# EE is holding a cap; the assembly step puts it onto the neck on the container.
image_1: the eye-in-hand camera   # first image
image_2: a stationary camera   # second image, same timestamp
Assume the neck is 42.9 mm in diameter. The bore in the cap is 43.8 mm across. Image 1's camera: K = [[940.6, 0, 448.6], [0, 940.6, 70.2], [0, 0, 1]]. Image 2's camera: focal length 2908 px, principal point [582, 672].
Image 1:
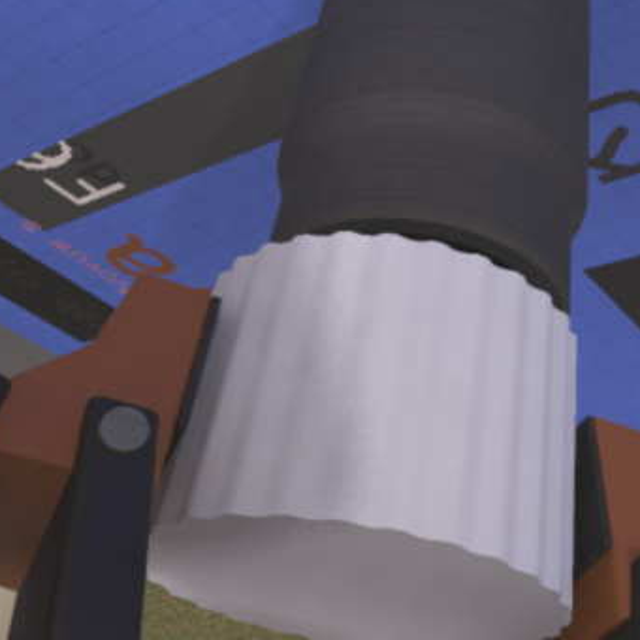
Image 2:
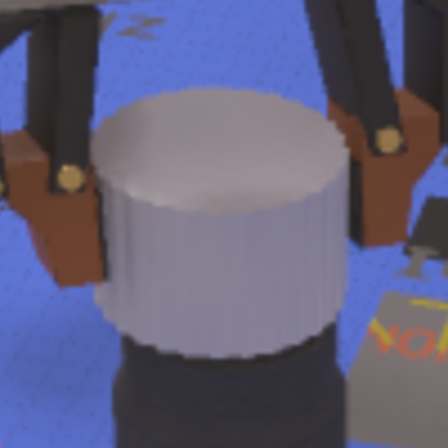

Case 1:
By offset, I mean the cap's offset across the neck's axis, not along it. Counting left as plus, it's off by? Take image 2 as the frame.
2 mm

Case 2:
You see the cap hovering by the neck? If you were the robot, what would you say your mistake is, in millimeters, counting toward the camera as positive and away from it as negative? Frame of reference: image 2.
+1 mm
